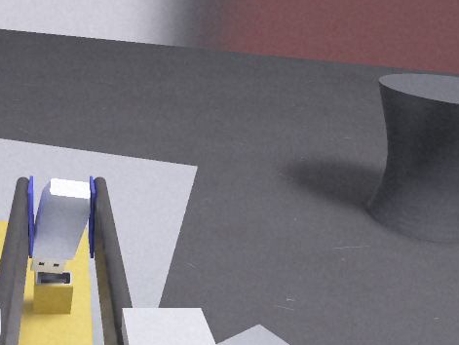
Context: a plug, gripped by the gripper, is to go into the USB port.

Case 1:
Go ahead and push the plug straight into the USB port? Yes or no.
No. Swing the plug's back end 7.9 deg to the left, pivoting on its tip. Shift the plug 2.8 mm to the right. Then push it straight in.
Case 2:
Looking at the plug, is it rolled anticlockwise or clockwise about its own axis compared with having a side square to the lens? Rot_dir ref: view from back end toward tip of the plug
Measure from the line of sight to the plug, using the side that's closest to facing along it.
Anticlockwise
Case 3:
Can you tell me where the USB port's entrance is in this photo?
(53, 277)
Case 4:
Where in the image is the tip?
(46, 267)
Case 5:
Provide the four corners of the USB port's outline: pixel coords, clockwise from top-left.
(37, 271), (69, 272), (70, 283), (37, 283)
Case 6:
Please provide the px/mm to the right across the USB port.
2.7
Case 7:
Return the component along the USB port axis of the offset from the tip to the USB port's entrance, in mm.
7.0 mm
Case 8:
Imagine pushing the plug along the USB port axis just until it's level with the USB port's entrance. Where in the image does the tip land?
(46, 277)
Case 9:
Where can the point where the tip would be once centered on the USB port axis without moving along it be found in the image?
(54, 267)
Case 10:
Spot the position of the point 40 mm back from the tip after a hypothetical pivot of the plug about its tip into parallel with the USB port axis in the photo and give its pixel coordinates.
(48, 200)
